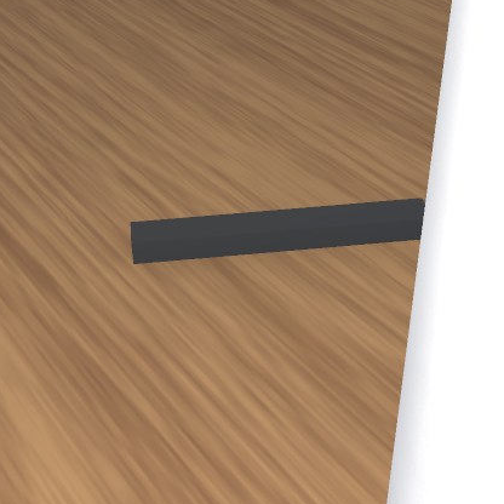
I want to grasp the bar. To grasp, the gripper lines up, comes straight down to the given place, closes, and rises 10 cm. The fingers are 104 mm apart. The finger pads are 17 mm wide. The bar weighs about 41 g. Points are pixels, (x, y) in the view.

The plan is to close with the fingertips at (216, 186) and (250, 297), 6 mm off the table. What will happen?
It's held firmly, and lifts cleanly.
